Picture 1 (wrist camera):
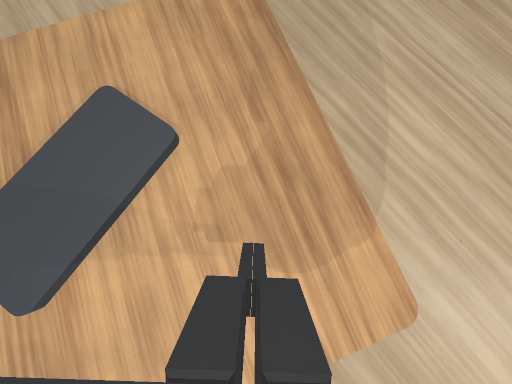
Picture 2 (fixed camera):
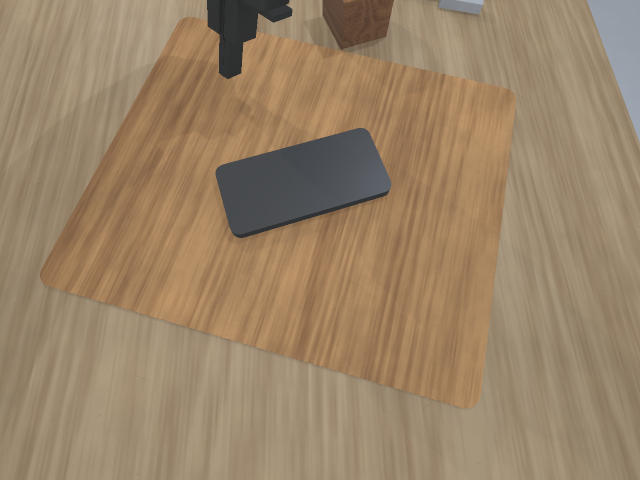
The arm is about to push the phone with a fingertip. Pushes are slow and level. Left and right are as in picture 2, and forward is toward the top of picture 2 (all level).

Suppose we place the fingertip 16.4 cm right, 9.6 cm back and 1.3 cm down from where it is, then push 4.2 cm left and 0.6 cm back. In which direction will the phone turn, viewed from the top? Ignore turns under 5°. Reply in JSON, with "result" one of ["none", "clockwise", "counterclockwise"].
{"result": "none"}
